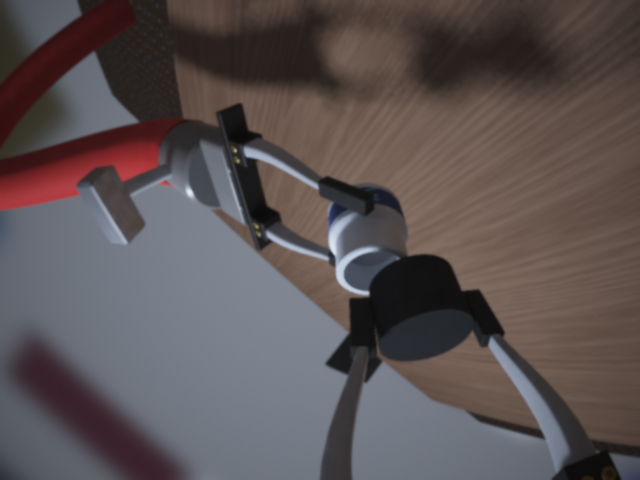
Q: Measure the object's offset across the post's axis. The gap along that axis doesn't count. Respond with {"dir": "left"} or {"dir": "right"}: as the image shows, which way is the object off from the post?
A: {"dir": "right"}
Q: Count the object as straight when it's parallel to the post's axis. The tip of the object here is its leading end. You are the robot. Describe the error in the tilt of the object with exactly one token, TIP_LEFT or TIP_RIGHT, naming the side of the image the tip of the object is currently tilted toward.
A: TIP_LEFT
